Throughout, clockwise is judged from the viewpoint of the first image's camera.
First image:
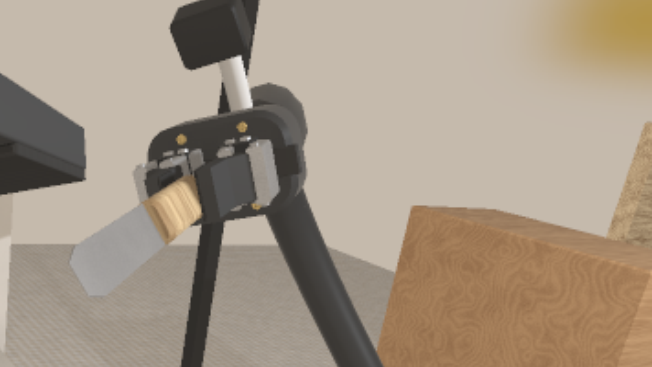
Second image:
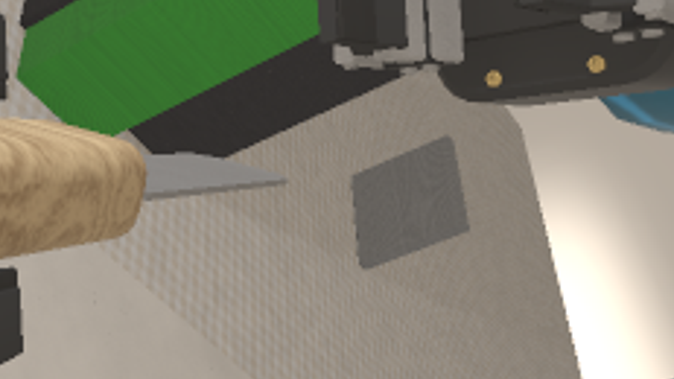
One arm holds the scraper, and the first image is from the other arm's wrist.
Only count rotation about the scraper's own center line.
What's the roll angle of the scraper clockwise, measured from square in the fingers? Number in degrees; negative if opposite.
-18

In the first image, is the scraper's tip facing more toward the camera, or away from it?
toward

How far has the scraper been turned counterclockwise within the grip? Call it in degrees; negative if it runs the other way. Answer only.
+18
